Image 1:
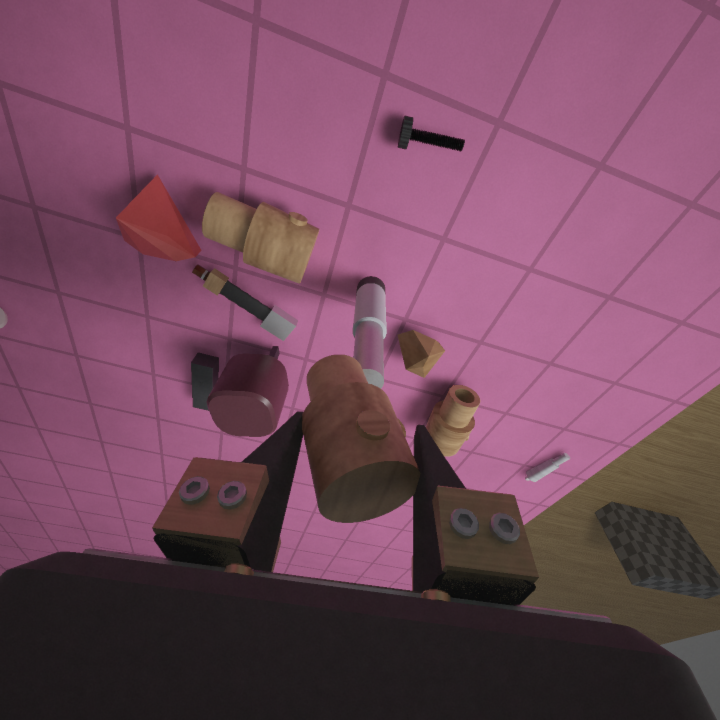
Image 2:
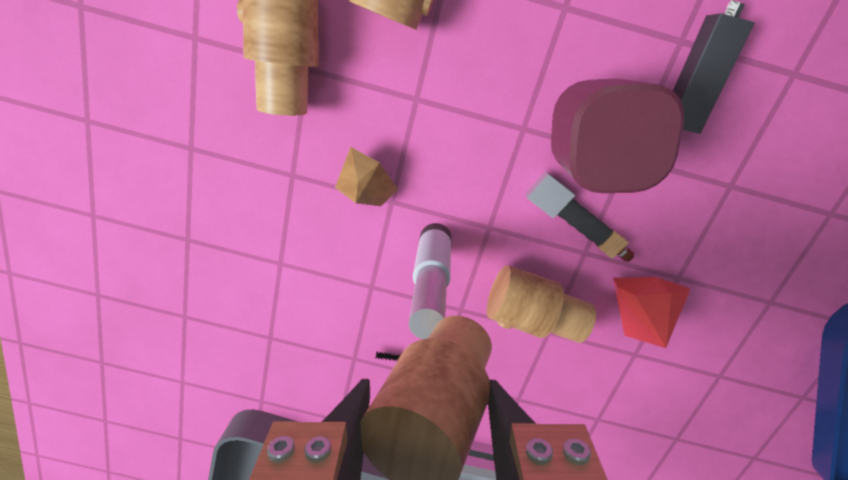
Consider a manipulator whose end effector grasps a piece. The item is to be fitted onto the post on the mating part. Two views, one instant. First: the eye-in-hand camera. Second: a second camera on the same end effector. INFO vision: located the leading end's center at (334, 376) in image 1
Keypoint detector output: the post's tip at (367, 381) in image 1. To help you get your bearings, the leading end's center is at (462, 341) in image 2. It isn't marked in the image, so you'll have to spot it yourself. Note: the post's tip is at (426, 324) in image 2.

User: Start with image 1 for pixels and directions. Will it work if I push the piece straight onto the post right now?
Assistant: Not yet. Tilt the piece's tail end 17.5 degrees left, pivoting on its leading end. Move the piece 13 mm right and 4 mm away from the camera. Then guide it straight on.

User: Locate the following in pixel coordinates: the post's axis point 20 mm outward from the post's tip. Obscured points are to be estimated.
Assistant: (365, 418)

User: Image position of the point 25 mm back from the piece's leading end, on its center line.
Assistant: (349, 424)

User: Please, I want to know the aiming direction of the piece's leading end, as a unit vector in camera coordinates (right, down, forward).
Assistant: [-0.26, -0.61, 0.75]

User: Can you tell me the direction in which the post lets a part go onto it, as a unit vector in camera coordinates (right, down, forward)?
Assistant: [0.04, -0.62, 0.78]

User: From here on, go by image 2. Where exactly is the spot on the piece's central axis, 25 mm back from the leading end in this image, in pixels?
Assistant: (439, 386)

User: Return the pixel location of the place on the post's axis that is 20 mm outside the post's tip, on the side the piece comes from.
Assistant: (423, 359)

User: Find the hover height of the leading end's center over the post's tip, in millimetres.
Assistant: 3

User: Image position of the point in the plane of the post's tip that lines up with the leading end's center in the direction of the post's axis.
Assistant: (462, 335)

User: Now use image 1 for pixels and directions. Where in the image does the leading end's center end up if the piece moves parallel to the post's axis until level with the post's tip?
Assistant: (335, 371)

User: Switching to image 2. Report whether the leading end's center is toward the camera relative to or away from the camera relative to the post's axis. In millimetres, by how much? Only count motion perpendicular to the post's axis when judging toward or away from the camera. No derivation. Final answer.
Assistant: 4 mm away

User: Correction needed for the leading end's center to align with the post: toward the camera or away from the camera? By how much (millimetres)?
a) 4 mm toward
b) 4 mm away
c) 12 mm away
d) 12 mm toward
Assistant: a
